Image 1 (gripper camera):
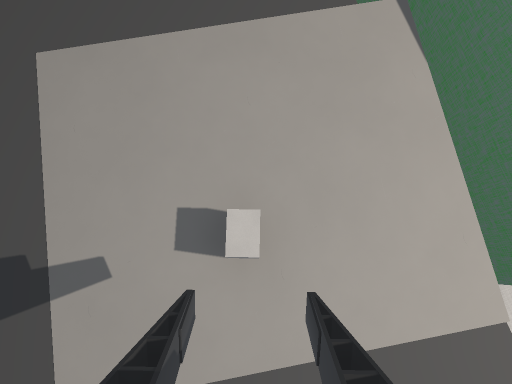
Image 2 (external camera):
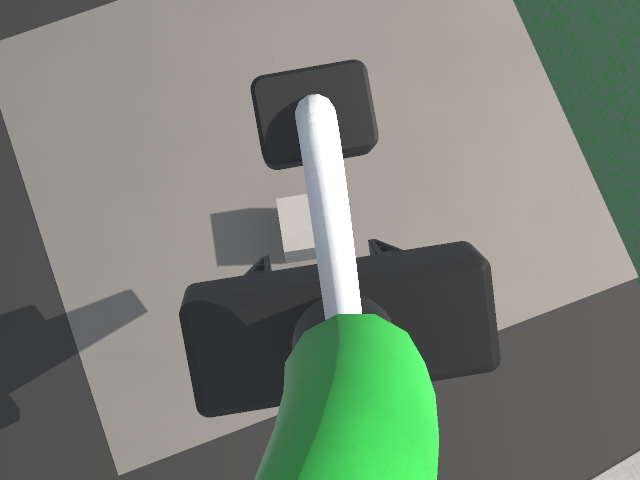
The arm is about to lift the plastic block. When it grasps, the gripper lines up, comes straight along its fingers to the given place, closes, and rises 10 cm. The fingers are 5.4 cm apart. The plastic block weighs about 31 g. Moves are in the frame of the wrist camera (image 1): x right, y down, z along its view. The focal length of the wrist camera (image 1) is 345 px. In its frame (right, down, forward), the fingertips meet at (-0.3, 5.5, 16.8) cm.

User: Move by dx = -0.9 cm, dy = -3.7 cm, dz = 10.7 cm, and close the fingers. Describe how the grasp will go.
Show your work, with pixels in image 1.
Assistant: Open fingertips: (208, 214) and (275, 215)
Their height above the table: 2.5 cm
Way in: clear.
The fingers overlap it by 1.9 cm from their tips.
Width at the pads: 2.4 cm
Once gripped, the pads press on it head-on.
Weight: about 31 g
Center of mass: (243, 235)
The pads can hold that.
Answer: It's held firmly, and lifts cleanly.

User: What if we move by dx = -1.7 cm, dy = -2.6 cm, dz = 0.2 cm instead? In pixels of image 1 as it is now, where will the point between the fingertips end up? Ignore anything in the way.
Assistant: (216, 251)

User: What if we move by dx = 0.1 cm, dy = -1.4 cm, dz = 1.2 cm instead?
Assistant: (253, 270)

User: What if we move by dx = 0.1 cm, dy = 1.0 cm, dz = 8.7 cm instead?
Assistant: (254, 279)

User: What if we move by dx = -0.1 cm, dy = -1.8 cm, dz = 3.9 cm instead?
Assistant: (250, 254)

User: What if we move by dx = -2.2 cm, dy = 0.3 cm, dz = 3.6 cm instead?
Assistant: (213, 290)

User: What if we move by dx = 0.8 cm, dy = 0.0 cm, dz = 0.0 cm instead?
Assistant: (268, 305)

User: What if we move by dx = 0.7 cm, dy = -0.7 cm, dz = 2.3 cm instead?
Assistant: (263, 278)
